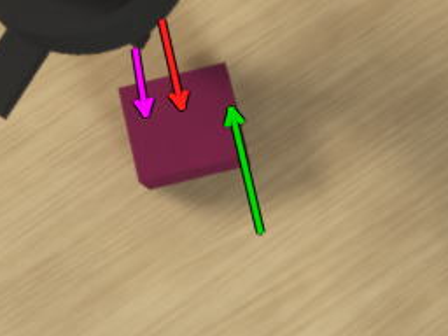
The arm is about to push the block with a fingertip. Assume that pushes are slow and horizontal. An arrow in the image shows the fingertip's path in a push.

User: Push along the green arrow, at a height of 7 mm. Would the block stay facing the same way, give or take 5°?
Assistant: No.
